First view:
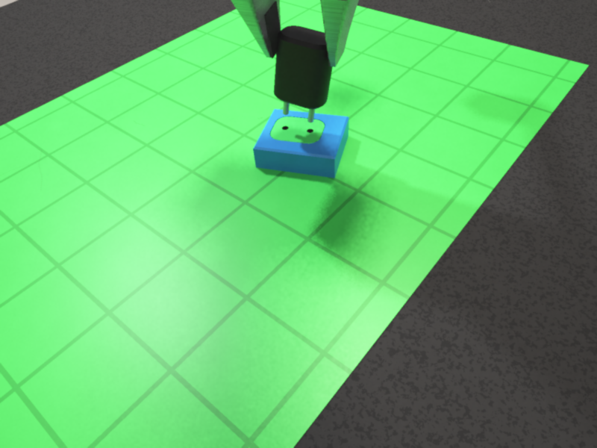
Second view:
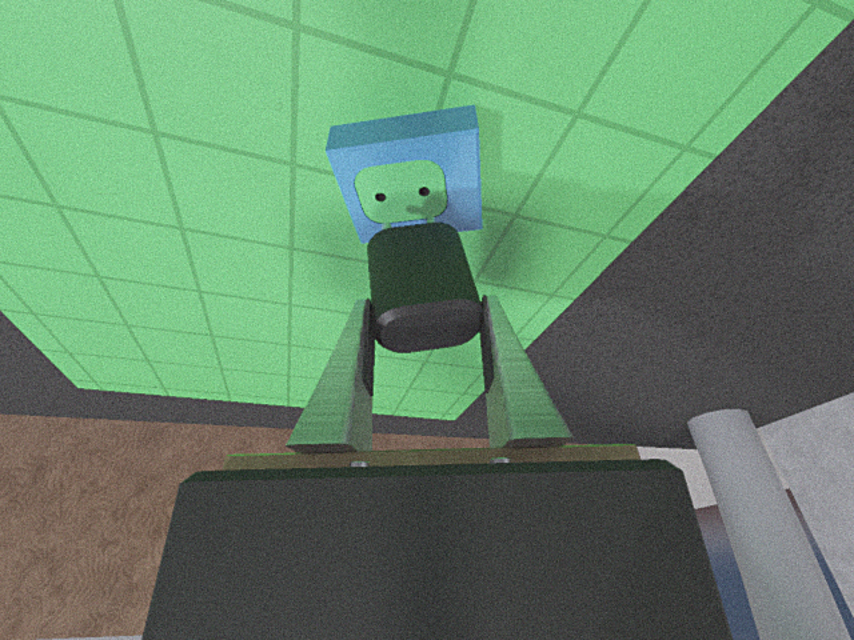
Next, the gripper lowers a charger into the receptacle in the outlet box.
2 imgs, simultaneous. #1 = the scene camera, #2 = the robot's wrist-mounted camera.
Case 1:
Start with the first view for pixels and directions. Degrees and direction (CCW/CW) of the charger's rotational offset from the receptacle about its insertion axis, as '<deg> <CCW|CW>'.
6.7 CW

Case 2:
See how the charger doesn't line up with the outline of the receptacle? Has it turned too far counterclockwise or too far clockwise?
clockwise

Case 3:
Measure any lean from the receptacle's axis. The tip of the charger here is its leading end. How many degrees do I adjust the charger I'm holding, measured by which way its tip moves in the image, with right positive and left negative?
9.1°

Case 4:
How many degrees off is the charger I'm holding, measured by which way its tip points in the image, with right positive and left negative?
-9.1°

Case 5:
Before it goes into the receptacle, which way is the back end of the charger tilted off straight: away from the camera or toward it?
The back end is tilted 1.8° away from the camera.

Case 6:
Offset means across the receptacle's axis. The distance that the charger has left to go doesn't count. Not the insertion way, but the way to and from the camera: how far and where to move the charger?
5.0 mm farther from the camera

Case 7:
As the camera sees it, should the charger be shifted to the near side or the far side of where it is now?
the far side

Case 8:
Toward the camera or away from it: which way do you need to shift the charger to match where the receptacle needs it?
Away
